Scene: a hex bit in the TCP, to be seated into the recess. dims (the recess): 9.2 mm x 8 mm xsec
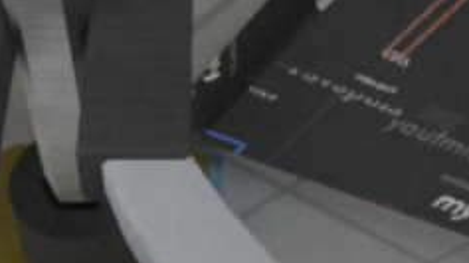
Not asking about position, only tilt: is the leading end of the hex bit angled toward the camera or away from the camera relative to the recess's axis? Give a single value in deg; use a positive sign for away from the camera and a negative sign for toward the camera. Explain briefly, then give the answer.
If it were straight, the hex bit would be seen about 36° from end-on
It's seen about 31° from end-on
Its tail end leans 36 - 31 = 5° toward the camera, so its leading end points away from the camera
So: 5
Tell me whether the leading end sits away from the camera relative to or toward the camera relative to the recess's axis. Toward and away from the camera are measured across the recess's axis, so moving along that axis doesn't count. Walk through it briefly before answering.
Leading end at (80, 176), recess at (78, 180)
Gap along the axis ≈ 3.4 mm
Pushed straight in, it lands at (83, 193)
Its miss has a component of 13.2 px toward the camera
Scale that way ≈ 6.66 px/mm
Offset = 13.2 / 6.66 = 2.0 mm
So: Toward
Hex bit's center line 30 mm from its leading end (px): (50, 16)
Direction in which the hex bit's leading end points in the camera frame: [0.00, 0.61, 0.79]
